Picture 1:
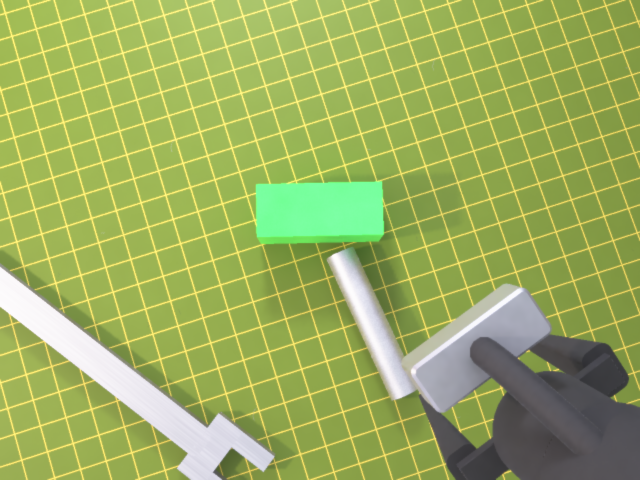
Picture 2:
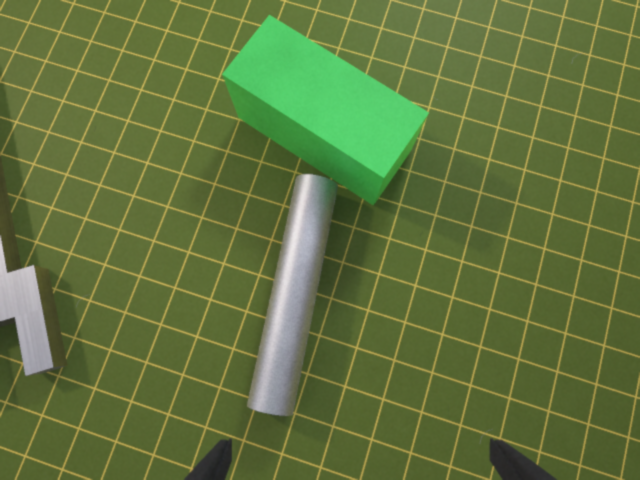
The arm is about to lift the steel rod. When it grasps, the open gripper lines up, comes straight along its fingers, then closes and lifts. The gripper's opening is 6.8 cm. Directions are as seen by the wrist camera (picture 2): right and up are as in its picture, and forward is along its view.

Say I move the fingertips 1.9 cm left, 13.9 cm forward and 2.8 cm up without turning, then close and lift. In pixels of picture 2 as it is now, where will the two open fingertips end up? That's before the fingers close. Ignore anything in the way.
[244, 288] and [367, 288]

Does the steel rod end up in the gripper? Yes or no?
Yes

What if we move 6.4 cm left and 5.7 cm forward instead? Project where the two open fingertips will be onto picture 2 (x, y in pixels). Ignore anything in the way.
[91, 384] and [268, 384]

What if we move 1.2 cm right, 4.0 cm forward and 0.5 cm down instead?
[288, 414] and [484, 414]
